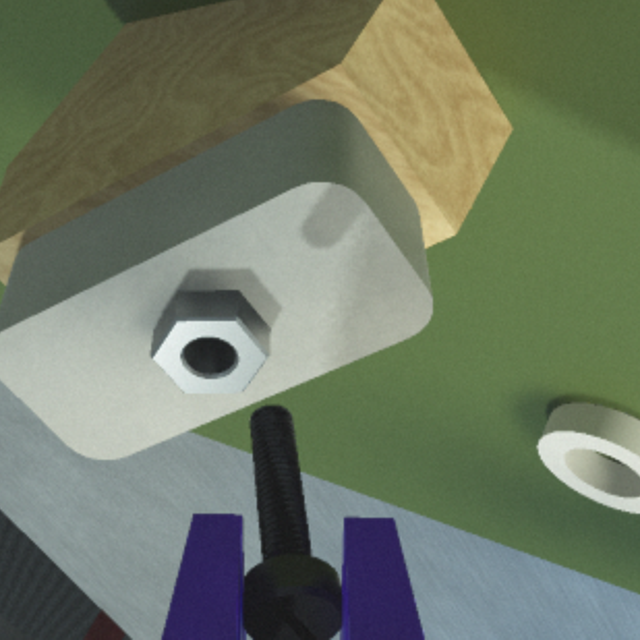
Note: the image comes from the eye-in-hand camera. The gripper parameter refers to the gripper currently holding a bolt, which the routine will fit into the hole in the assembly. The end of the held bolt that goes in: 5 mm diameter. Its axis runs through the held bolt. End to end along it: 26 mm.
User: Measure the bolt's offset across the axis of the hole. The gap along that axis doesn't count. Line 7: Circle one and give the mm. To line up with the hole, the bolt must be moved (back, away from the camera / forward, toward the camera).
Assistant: Back, away from the camera, 3 mm
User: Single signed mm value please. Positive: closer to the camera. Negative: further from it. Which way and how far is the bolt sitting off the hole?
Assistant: 3
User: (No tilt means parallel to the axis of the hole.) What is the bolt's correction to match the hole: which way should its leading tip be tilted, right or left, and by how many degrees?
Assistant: Right, 5 degrees
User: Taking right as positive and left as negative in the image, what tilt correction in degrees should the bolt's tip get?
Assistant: 5°
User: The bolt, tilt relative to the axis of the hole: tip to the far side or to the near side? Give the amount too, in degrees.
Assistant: far side, 2°
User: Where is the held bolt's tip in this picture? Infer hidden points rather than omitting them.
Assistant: (271, 419)
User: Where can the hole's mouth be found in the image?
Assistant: (209, 358)
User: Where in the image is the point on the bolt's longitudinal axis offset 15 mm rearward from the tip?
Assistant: (283, 528)
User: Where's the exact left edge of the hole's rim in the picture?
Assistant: (183, 356)
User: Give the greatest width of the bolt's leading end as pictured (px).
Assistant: 44 px
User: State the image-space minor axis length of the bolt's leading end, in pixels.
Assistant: 31 px
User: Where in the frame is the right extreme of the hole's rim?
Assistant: (235, 359)
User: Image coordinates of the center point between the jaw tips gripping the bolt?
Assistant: (293, 589)
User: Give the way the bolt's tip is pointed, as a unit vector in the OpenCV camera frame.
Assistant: [-0.03, -0.53, 0.85]
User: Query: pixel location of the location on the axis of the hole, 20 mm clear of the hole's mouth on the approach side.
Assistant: (199, 490)
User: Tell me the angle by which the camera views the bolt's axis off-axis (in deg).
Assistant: 45°
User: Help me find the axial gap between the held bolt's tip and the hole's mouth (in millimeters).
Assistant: 12 mm
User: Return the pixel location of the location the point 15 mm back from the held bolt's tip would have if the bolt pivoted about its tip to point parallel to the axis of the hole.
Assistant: (269, 532)
